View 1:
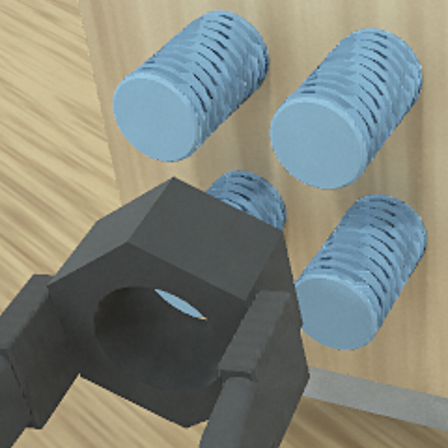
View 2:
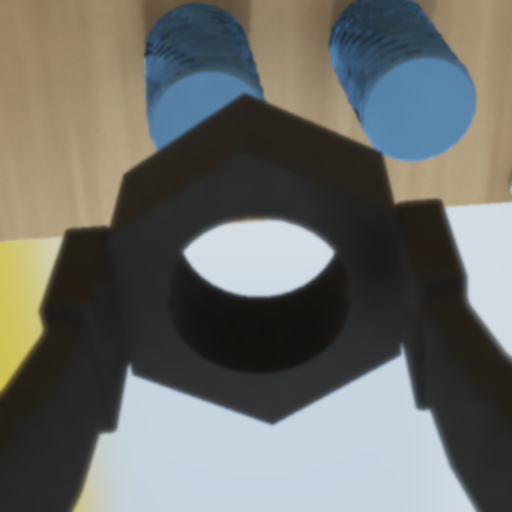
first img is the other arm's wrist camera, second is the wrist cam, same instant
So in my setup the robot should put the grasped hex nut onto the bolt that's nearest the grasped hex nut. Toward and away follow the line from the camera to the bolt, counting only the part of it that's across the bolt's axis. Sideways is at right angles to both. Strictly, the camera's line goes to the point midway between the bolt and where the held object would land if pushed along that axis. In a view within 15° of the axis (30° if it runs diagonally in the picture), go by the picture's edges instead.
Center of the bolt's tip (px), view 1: [315, 146]
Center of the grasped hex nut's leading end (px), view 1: [200, 271]
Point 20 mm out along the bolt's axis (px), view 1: [267, 203]
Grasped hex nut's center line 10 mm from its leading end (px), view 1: [176, 311]
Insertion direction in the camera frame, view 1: [0.38, -0.54, 0.75]
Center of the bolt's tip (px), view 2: [209, 125]
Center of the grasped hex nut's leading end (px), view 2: [258, 227]
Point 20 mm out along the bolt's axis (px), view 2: [219, 184]
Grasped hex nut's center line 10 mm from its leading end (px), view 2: [258, 268]
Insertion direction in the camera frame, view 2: [-0.11, -0.54, 0.83]
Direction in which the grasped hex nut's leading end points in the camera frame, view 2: [0.00, -0.51, 0.86]
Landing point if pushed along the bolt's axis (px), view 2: [231, 107]
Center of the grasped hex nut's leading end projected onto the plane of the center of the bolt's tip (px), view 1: [298, 156]
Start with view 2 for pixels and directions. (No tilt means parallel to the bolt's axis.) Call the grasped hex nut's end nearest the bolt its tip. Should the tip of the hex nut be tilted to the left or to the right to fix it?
The tip should be tilted to the left.
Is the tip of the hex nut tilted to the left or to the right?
The tip is tilted to the right.
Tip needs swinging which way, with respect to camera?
Toward the camera.
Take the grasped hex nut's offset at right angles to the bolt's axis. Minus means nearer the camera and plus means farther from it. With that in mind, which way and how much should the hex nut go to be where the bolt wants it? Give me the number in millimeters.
+2.3 mm
